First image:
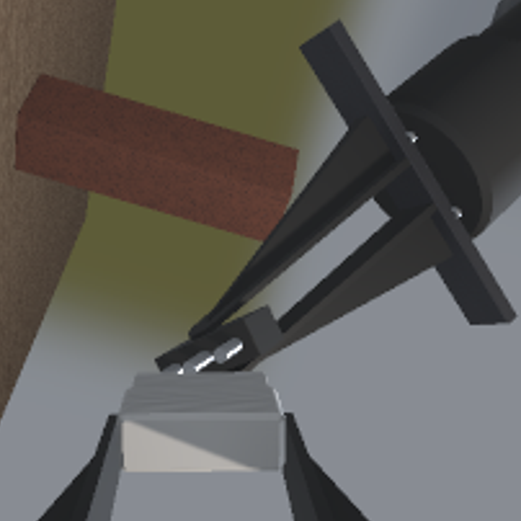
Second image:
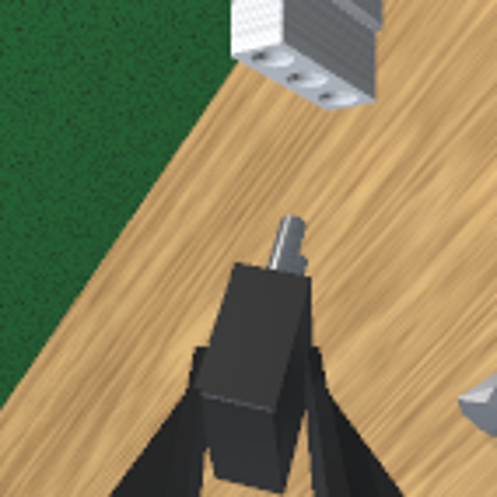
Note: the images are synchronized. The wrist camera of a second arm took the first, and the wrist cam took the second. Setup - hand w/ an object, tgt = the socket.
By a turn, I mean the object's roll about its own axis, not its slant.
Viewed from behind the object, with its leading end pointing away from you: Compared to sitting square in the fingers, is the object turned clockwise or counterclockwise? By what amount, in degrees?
4° counterclockwise
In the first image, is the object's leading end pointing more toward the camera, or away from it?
Toward
